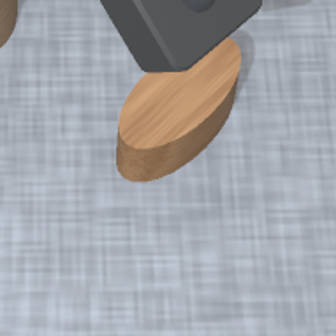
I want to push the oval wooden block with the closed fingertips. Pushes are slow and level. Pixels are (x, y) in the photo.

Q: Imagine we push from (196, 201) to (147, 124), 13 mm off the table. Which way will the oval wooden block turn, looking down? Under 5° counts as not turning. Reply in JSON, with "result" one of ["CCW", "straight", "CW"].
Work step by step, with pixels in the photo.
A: In the photo, it goes mostly up.
The center of mass is at (178, 108).
The push's line passes left of the center of mass.
Pushing up, left of the center of mass, turns it clockwise.
Answer: {"result": "CW"}
